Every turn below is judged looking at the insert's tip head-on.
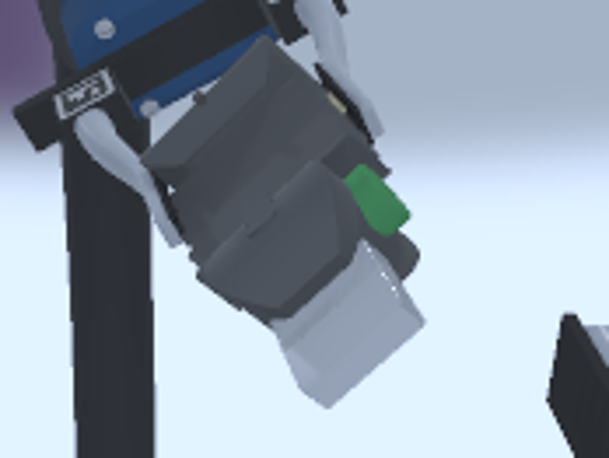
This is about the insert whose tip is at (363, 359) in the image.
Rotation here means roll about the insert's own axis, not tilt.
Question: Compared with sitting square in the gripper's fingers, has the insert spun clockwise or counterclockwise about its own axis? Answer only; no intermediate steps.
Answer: counterclockwise
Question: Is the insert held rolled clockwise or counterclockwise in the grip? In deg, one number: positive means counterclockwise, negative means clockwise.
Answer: +19
